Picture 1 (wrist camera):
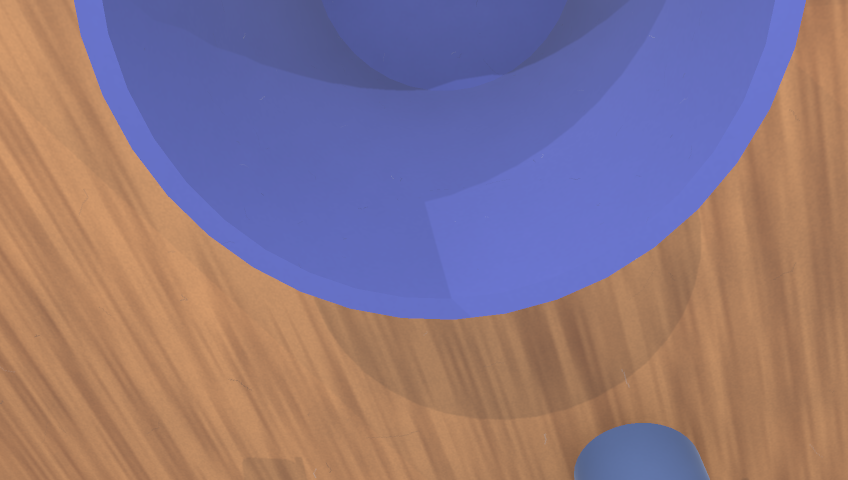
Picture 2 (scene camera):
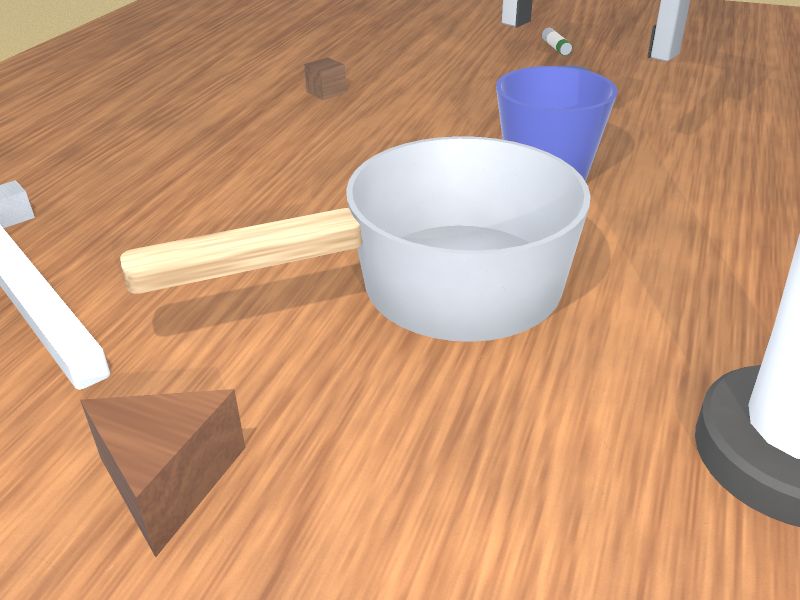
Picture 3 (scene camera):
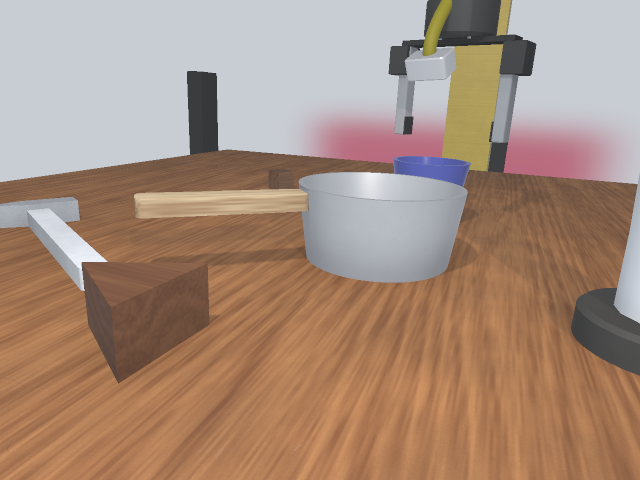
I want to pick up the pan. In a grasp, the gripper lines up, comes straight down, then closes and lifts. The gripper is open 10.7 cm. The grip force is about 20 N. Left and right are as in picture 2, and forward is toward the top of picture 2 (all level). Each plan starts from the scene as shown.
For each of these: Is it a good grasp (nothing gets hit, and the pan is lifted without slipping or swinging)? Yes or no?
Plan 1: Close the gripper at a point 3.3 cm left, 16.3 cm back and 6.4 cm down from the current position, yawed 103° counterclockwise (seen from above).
No
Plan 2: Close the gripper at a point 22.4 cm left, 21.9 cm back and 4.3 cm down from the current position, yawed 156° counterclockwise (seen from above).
No
